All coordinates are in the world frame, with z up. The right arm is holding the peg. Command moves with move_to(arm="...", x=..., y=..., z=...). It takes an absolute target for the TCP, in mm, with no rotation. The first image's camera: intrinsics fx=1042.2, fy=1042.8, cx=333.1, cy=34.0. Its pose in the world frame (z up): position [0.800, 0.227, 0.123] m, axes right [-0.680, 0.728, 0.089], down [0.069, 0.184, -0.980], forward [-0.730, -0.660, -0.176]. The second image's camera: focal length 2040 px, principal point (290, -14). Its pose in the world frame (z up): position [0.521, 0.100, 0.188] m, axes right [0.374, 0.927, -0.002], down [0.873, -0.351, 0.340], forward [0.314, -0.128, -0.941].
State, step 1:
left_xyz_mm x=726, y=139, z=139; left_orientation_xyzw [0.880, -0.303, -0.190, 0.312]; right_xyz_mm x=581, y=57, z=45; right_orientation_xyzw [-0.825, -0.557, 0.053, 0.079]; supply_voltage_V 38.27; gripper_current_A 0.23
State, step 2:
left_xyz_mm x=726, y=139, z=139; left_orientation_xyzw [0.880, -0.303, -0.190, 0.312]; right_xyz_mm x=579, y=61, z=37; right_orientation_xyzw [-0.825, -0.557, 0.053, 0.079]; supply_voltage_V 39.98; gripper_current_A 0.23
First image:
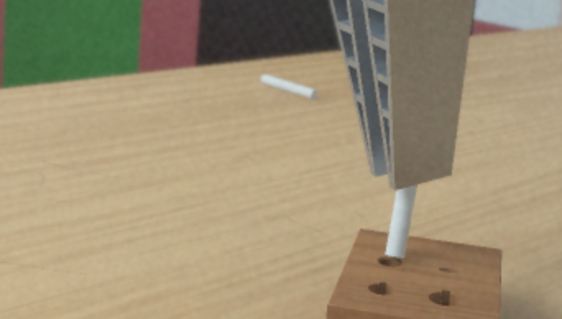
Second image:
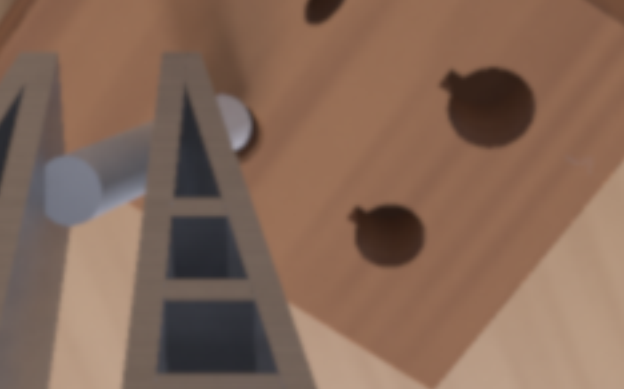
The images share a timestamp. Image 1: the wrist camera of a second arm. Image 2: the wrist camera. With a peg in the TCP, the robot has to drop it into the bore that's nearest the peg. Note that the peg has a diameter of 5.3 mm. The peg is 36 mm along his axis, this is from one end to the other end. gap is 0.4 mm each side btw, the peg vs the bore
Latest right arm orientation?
[-0.825, -0.557, 0.053, 0.079]

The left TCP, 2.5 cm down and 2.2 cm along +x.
move_to(arm="left", x=748, y=139, z=114)

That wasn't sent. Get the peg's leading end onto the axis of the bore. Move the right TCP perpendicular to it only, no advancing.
move_to(arm="right", x=580, y=61, z=37)
